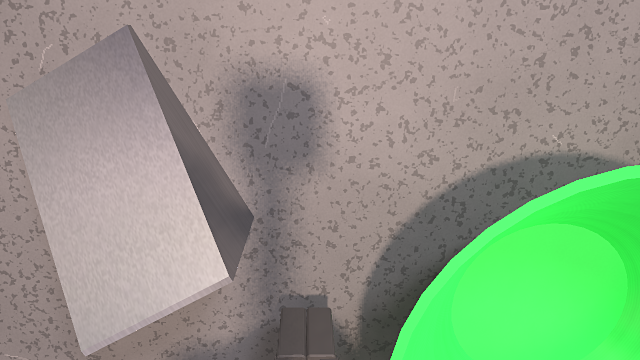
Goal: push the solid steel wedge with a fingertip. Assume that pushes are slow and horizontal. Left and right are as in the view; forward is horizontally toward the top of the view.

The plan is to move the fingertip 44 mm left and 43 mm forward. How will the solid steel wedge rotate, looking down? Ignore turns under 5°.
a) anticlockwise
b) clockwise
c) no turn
c
